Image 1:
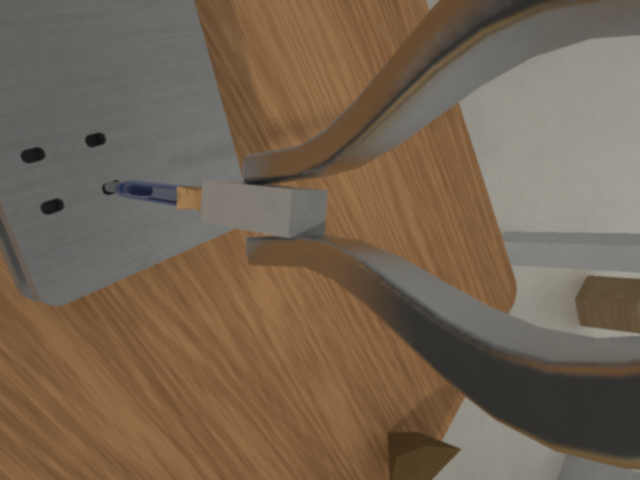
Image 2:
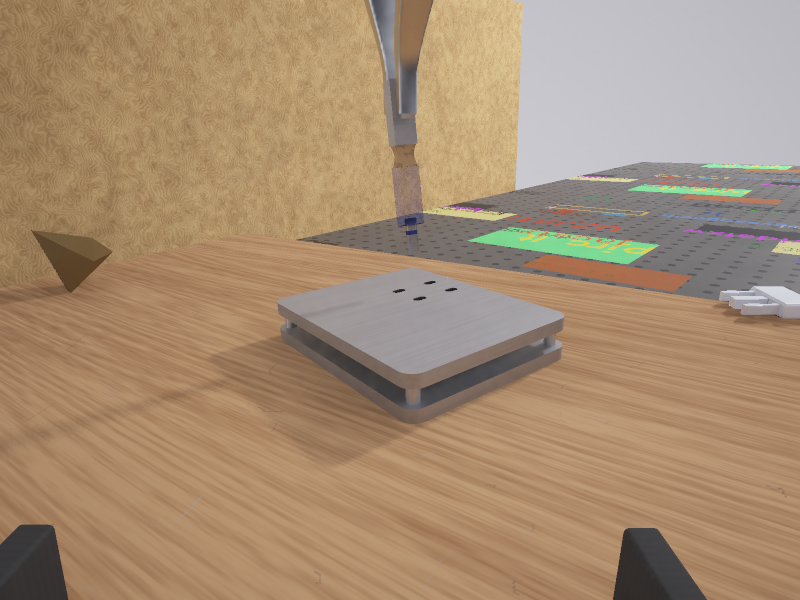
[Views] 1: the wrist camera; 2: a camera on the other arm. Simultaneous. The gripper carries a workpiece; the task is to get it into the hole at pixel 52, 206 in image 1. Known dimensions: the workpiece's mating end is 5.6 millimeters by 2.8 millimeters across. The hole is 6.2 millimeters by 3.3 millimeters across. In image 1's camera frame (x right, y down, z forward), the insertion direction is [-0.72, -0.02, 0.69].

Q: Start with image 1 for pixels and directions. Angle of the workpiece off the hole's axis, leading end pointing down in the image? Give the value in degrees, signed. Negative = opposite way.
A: -6

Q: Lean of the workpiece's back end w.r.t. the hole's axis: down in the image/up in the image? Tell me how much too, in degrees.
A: Down, 6°

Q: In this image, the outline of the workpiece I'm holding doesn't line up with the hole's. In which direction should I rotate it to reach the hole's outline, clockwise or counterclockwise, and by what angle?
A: Counterclockwise, 18°.

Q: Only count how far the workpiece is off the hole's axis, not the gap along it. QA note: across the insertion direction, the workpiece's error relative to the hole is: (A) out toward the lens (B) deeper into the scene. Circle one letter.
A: B

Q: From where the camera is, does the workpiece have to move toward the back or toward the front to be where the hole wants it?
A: front

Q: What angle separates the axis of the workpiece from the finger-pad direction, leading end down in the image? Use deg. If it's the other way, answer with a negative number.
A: -8

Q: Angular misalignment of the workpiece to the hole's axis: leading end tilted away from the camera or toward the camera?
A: Toward
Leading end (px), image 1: x=113, y=186
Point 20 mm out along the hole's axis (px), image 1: x=81, y=205
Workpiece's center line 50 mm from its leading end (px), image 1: x=224, y=201
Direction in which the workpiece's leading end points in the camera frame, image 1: [-0.75, -0.13, 0.65]
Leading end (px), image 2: x=413, y=252
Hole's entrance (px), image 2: x=429, y=282
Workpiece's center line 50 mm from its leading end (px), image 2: x=402, y=141
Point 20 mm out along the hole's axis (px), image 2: x=429, y=243
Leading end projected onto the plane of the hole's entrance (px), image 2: x=414, y=288
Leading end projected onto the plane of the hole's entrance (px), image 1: x=87, y=189

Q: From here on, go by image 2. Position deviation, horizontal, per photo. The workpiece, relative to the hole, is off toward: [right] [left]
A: Left

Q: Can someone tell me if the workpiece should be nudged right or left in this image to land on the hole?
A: It should be nudged right.
